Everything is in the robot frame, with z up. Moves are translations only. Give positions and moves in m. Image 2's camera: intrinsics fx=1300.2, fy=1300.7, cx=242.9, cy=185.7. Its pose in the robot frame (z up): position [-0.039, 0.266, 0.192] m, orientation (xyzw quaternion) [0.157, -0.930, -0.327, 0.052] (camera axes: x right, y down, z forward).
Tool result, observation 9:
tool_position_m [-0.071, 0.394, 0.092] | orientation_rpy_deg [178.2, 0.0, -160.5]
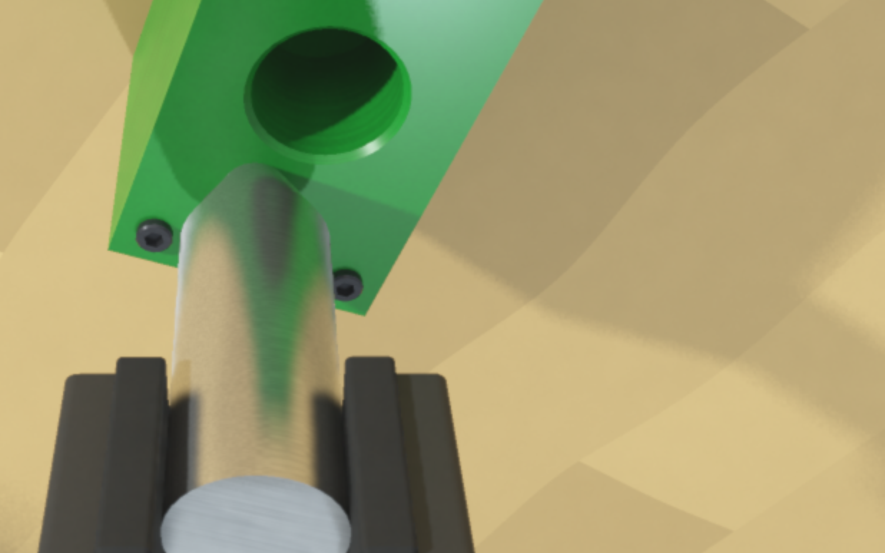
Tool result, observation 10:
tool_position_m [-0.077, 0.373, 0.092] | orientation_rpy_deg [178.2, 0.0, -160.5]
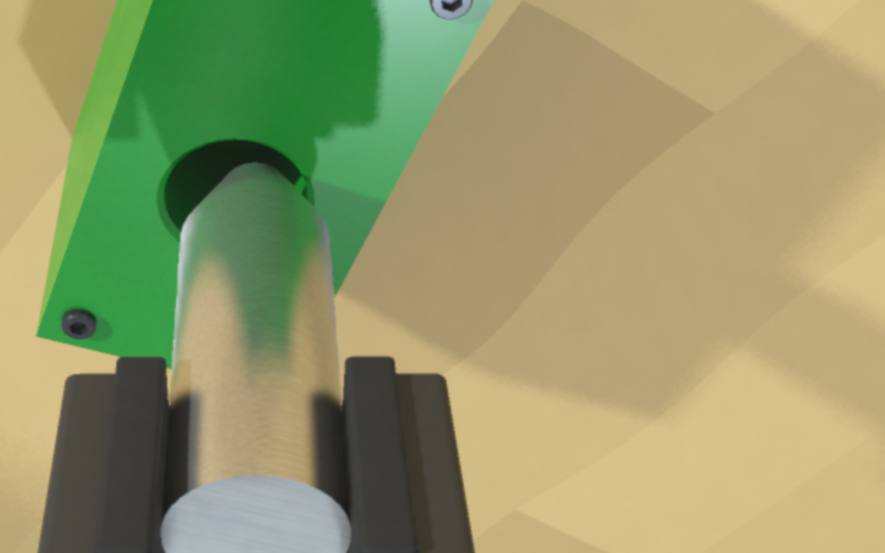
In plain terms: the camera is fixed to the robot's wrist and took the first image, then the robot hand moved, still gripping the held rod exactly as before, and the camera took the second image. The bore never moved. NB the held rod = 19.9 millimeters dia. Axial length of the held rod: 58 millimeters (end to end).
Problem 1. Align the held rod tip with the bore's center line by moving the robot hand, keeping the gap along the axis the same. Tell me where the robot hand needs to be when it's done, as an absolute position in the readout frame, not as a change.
[-0.075, 0.376, 0.092]
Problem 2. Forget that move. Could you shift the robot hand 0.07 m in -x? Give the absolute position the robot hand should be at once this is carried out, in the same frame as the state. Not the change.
[-0.147, 0.373, 0.092]
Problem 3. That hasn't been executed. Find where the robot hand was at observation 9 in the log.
[-0.071, 0.394, 0.092]
